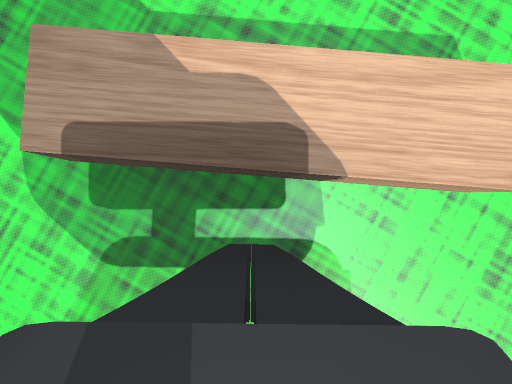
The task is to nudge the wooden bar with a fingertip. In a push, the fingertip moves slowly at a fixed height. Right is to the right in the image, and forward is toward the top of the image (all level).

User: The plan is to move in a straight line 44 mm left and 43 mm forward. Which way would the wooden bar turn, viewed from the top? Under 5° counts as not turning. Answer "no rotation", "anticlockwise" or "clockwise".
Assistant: clockwise

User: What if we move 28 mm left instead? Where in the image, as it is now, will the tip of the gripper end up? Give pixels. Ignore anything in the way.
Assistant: (168, 253)

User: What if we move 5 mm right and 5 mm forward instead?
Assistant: (266, 239)

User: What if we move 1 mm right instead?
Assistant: (254, 253)
